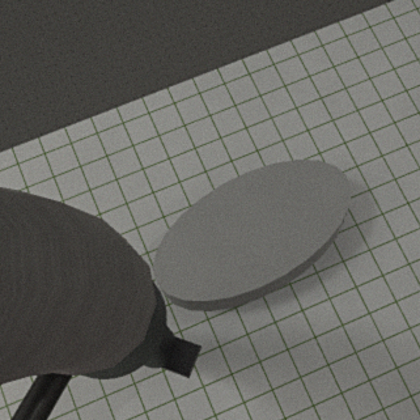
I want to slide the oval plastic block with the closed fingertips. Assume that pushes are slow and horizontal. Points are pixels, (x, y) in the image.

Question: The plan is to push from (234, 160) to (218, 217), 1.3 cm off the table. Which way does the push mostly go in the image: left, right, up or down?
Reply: down

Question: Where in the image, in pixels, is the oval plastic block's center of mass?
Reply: (254, 235)

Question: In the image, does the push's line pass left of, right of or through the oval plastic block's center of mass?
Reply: Left of it

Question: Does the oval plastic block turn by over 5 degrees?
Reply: Yes.
